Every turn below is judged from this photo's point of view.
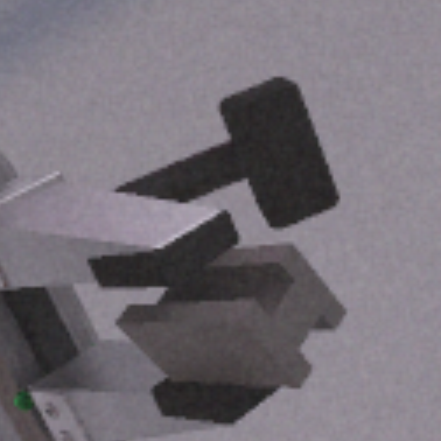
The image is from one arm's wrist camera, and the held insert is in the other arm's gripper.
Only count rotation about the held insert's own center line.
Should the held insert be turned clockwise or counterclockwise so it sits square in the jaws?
clockwise

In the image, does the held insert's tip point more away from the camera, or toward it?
toward
